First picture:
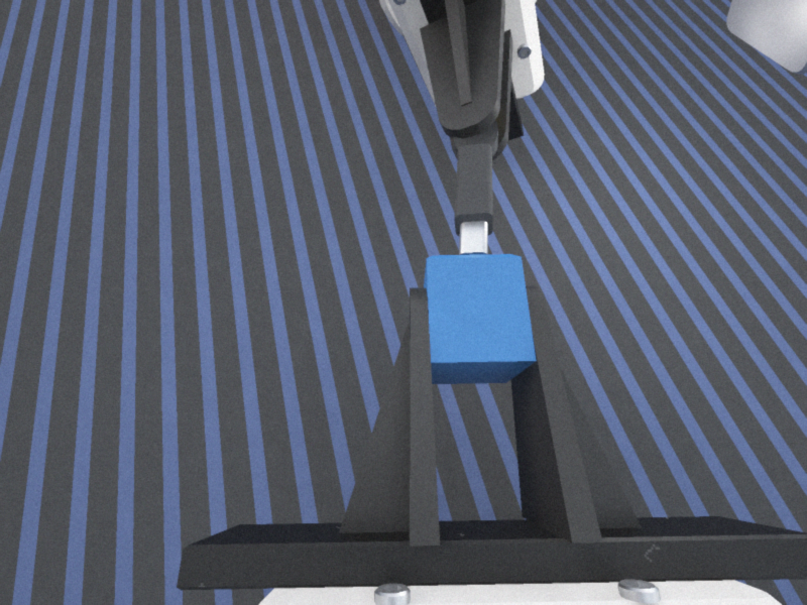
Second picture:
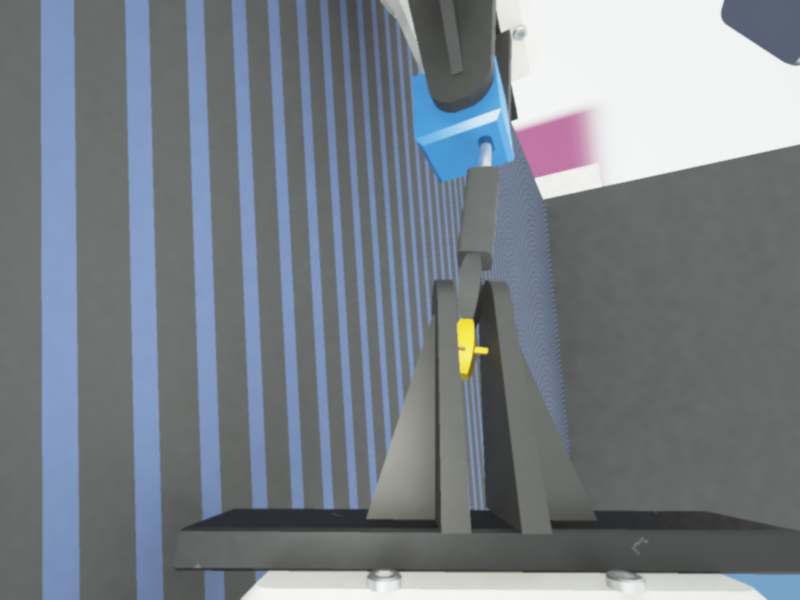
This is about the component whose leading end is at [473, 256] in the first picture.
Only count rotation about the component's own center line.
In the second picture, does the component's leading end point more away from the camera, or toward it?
away
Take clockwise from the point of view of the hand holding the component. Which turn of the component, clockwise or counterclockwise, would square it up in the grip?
clockwise
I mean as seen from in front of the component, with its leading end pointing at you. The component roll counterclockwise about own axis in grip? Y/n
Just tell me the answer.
no
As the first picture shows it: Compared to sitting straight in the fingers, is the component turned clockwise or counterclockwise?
clockwise
